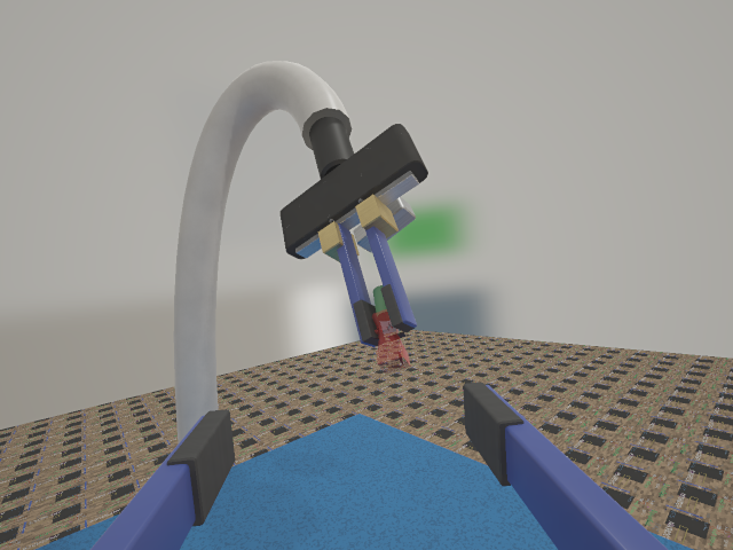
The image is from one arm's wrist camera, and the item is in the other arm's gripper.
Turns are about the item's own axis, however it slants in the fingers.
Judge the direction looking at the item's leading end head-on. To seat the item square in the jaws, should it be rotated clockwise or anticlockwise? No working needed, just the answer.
Anticlockwise
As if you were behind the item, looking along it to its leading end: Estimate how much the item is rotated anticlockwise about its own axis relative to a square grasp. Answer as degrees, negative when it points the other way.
12
